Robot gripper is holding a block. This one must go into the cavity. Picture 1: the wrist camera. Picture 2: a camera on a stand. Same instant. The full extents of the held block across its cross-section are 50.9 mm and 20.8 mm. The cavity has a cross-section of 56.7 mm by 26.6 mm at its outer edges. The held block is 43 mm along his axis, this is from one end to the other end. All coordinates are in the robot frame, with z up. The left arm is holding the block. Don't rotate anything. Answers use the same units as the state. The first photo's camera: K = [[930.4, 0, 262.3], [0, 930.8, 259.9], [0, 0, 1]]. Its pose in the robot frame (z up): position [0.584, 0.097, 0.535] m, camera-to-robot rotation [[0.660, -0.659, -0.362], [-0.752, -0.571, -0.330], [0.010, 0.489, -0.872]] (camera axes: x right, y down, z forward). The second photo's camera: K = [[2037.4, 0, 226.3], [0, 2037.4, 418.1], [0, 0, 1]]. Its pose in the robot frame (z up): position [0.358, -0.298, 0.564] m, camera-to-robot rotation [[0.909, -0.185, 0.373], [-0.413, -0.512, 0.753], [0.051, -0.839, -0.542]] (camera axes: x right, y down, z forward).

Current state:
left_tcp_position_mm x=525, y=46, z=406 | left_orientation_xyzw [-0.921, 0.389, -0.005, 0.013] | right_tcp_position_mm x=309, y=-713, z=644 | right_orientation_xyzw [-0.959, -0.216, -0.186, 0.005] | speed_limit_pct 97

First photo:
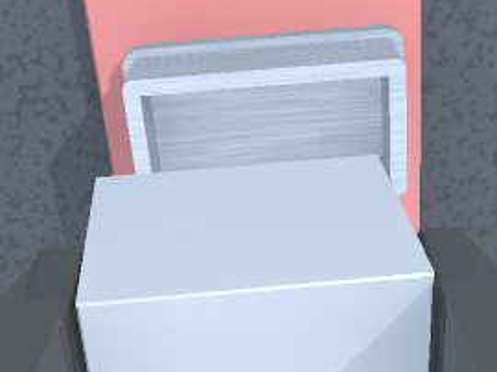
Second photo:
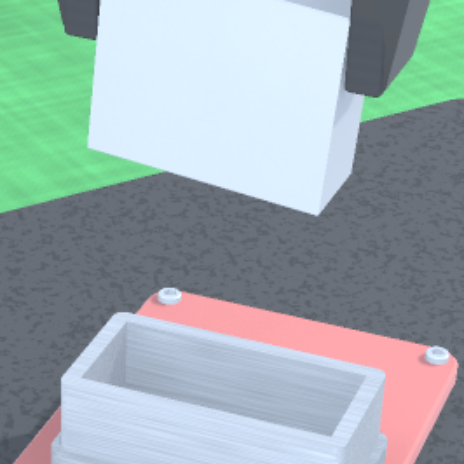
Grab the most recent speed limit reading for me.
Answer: 97%
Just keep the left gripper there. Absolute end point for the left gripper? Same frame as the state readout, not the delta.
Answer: x=525, y=46, z=406
